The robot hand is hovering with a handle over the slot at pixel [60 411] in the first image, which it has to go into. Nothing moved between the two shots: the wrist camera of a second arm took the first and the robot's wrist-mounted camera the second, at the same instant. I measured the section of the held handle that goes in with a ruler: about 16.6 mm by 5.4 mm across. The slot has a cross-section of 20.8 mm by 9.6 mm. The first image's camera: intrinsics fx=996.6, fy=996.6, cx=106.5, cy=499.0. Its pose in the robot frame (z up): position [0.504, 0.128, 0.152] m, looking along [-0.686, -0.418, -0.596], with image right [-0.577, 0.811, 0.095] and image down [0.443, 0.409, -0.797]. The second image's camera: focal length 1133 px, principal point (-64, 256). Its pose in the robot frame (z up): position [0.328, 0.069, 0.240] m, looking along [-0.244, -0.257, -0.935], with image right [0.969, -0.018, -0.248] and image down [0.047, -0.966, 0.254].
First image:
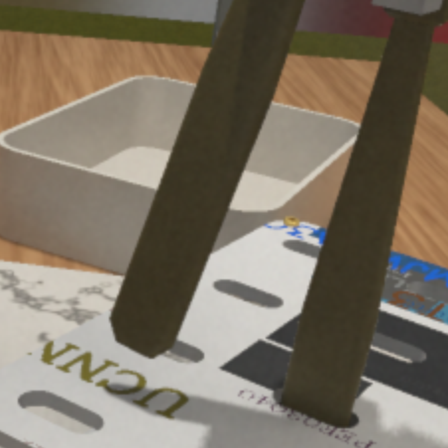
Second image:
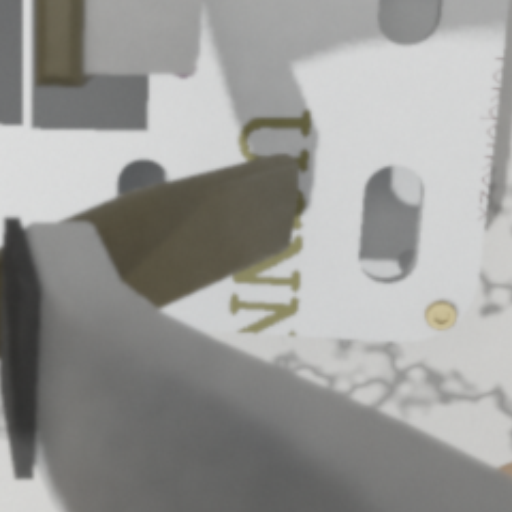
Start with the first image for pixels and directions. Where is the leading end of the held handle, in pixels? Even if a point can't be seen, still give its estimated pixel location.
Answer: (134, 349)
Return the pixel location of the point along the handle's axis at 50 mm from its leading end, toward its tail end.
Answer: (223, 119)
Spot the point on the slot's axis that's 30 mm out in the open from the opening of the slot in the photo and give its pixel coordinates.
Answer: (70, 281)
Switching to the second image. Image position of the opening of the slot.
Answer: (390, 225)
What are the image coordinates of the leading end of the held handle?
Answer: (286, 201)
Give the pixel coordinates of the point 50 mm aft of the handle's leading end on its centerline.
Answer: (157, 247)
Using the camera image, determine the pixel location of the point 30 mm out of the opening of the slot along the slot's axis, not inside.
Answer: (417, 272)
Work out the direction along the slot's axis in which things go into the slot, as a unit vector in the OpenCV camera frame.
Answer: [0.25, -0.25, 0.94]
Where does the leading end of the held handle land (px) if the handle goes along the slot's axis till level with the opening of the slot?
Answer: (284, 188)
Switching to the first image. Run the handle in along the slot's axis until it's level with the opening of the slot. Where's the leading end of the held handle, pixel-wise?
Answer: (129, 390)
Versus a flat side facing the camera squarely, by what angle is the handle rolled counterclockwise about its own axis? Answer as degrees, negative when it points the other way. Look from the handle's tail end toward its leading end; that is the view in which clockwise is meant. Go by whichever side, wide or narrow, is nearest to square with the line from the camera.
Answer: -28
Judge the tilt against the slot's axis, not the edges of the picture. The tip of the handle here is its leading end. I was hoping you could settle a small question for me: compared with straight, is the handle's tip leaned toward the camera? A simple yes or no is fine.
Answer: Yes
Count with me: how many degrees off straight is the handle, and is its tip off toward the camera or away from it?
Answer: 16 degrees, toward the camera.
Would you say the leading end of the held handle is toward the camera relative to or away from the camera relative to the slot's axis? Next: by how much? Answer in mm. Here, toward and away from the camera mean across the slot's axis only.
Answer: away, 12 mm
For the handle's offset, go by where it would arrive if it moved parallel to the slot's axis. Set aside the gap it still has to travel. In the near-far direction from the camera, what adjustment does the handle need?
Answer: Move it nearer the camera.
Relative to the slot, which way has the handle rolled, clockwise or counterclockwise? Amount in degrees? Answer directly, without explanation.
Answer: clockwise, 2 deg
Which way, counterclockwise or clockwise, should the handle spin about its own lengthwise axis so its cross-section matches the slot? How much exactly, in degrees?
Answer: counterclockwise, 2 deg
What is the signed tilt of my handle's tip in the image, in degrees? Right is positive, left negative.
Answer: -14°
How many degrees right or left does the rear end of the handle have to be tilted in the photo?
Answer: 14° left.
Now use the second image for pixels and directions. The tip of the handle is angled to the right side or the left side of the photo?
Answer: It is angled to the right side.
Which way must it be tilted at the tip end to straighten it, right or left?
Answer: left
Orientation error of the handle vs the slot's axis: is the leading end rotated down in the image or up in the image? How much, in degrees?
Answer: down, 3 deg
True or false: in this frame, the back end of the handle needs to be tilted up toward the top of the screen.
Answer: False
